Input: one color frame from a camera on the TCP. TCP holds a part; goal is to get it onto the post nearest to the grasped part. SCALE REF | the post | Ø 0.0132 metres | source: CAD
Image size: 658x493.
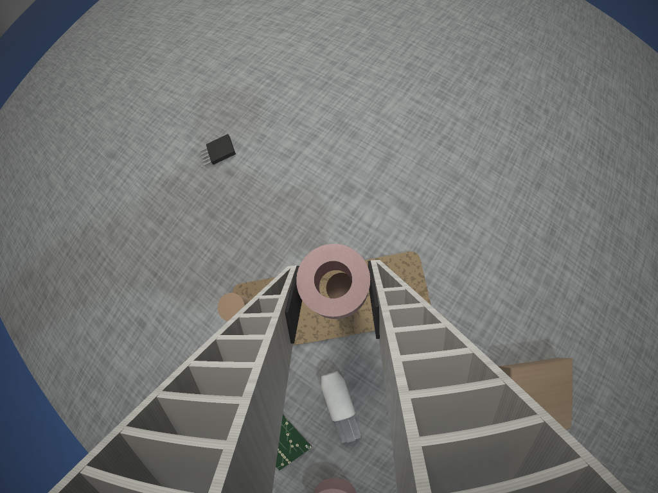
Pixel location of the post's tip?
(341, 287)

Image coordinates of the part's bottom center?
(335, 286)

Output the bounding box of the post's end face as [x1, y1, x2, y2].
[326, 272, 356, 302]

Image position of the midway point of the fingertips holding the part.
(334, 277)

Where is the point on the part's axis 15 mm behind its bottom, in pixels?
(333, 280)

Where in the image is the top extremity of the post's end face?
(341, 272)

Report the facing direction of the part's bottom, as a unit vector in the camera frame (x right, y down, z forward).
[0.07, 0.26, 0.96]

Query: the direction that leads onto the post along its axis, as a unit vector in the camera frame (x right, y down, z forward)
[0.07, 0.27, 0.96]

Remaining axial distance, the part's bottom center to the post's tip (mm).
Unclear from nearly end-on: probably 0 to 6 mm. A look from the side would settle it.

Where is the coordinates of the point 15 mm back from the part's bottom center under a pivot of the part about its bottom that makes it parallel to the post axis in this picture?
(333, 280)

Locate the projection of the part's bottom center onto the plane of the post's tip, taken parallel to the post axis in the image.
(336, 287)

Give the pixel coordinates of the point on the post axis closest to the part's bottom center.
(341, 286)

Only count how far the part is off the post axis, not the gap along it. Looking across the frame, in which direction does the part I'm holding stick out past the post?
To the left.

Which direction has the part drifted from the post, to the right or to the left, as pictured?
It has drifted to the left.
